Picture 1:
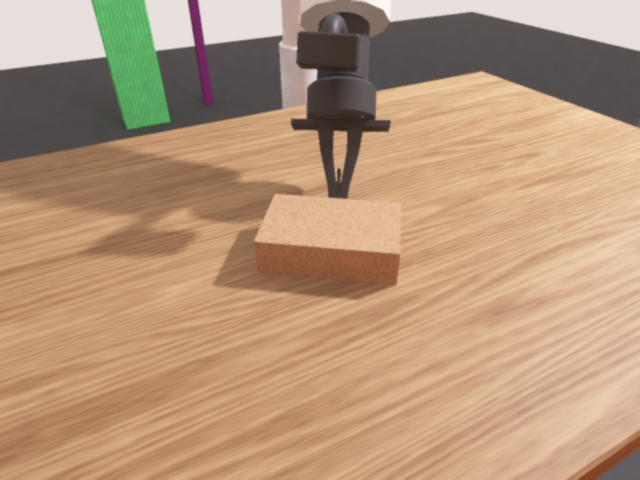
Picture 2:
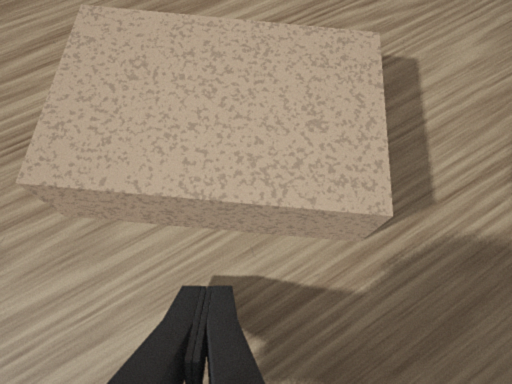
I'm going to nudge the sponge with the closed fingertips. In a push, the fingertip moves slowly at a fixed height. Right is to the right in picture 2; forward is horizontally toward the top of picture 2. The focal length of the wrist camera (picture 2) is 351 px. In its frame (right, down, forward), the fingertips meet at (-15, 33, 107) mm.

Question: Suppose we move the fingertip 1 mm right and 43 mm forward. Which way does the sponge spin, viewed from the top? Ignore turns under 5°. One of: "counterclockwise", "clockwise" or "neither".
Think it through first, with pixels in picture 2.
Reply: The push goes from (207, 301) to (217, 173).
In picture 2, it goes mostly up.
The center of mass is at (221, 124). Projected to the push's height, it's at (222, 137).
The push's line passes through the center of mass.
Pushing up, through the center of mass, slides it with almost no turn.
Answer: neither
